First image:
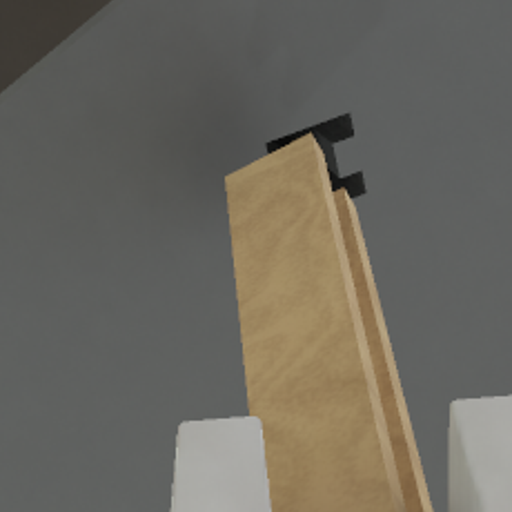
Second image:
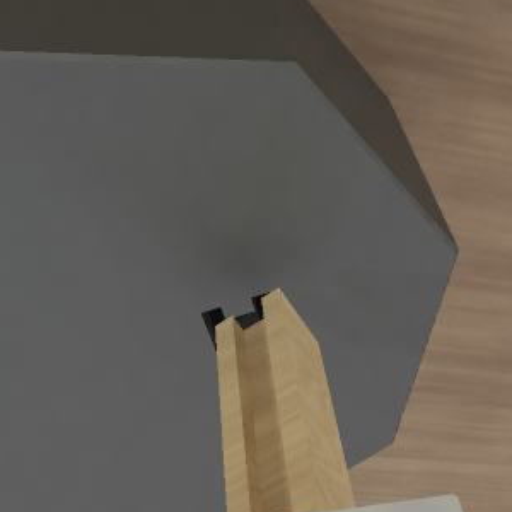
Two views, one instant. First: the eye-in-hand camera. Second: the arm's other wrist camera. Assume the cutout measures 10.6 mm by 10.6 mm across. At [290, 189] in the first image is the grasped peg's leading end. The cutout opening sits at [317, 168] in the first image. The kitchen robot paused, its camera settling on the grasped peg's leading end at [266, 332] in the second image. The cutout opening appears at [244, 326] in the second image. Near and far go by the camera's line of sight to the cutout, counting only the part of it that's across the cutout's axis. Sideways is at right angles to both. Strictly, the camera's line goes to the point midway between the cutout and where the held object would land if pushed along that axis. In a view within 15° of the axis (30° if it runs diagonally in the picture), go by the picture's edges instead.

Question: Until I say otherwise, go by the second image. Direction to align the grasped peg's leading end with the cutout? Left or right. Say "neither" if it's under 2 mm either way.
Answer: Left
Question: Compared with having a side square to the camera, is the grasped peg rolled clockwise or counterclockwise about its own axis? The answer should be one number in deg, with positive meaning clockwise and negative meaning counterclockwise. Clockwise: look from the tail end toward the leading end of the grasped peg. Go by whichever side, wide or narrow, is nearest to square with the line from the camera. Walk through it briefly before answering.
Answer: Across its leading end, its midline runs from [239, 349] to [294, 316]
Square to the camera, that would run from [234, 337] to [299, 328]
So it's rolled about 25° counterclockwise
Answer: -25
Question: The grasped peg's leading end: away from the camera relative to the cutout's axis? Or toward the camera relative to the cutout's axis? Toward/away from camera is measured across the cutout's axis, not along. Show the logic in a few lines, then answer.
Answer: The second image: leading end at [266, 332], cutout at [244, 326]
The first image: leading end at [290, 189], cutout at [317, 168]
Let g be the gap along the axis, d the offset away from the second image's camera, and s the offset to the right in the second image
s ≈ 2.9 mm
In the second image it looks 1.6 mm out along the axis: 0.71 g + 0.71 d - 0.01 s = 1.6
In the first image it looks 3.6 mm across the axis (down is positive): -0.81 d - 0.59 s = 3.6
Solving: g = 8.9 mm, d = -6.6 mm
Answer: Toward
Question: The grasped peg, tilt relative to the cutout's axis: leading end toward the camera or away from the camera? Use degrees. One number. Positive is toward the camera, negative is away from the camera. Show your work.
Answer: If it were straight, the grasped peg would be seen about 46° from end-on
It's seen about 28° from end-on
Its tail end leans 46 - 28 = 18° toward the camera, so its leading end points away from the camera
Answer: -18
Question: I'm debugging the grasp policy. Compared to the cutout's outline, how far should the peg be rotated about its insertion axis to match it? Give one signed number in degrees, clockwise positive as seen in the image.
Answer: 17°
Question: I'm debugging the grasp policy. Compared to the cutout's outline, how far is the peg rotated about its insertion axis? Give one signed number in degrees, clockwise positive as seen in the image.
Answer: -17°
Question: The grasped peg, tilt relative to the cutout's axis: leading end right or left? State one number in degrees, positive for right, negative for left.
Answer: 3
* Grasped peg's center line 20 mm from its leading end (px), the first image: [308, 287]
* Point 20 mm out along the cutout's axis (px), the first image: [393, 234]
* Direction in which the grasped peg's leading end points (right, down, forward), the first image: [-0.06, -0.45, 0.89]
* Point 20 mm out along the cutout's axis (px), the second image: [269, 427]
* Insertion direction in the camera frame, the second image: [-0.18, -0.69, 0.71]
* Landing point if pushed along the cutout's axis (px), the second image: [255, 290]
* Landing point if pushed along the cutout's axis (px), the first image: [260, 161]
